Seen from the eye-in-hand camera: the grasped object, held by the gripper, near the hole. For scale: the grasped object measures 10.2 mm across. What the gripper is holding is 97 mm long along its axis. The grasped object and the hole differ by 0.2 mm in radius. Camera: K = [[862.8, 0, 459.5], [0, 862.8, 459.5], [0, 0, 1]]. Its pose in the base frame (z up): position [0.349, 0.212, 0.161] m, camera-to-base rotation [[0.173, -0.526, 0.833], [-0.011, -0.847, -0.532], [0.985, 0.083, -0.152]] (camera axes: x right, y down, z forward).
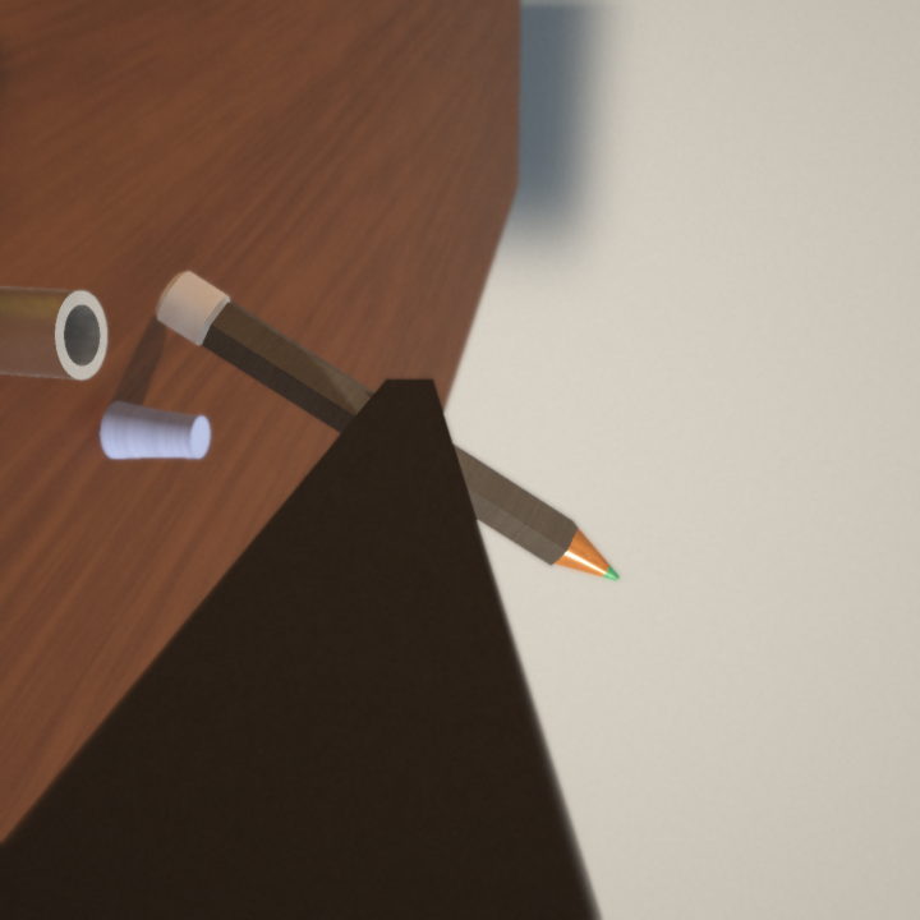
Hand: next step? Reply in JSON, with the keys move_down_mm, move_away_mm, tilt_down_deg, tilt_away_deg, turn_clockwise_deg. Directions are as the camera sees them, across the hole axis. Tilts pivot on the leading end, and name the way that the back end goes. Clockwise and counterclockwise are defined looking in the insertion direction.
{"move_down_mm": 8.3, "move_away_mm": -3.6, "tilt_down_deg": -30, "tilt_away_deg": -13, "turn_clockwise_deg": 0}
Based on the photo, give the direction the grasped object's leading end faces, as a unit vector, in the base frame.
[0.02, 0.53, -0.85]
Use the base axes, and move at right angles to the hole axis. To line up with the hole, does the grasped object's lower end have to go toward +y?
no
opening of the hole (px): [82, 335]
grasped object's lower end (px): [169, 292]
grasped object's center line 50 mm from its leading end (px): [411, 446]
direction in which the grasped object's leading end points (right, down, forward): [-0.83, -0.53, -0.13]
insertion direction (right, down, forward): [-0.98, -0.08, 0.15]
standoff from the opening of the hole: 14.2 mm
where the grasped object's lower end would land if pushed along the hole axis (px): [94, 288]
